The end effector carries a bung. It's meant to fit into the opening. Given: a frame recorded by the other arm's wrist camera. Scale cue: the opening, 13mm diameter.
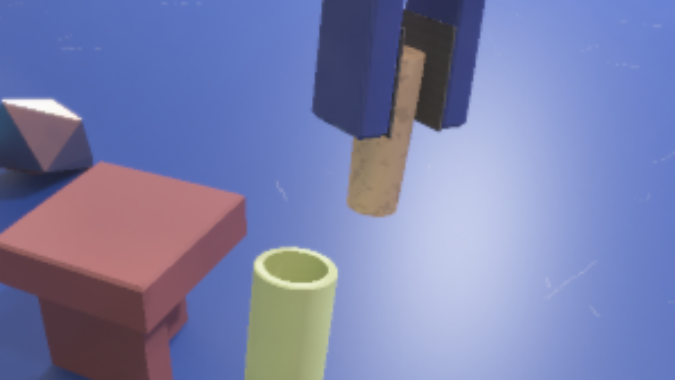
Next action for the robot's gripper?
Move the bung 14 mm to the left and 22 mm nearer to the camera. Then push it straight in.

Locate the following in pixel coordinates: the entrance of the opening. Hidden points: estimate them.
(295, 266)

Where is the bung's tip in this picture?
(371, 205)

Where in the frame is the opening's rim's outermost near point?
(292, 282)

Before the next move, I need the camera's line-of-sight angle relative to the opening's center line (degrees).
61

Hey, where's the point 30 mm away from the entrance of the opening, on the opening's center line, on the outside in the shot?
(311, 122)

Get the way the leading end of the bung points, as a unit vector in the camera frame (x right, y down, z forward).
[-0.09, 0.84, 0.53]

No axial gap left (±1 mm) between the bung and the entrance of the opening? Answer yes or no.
no

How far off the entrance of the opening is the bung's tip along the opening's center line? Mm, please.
5 mm

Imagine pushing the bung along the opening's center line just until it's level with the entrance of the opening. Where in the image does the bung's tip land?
(368, 226)

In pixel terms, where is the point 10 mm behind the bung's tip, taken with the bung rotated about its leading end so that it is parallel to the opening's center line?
(378, 163)
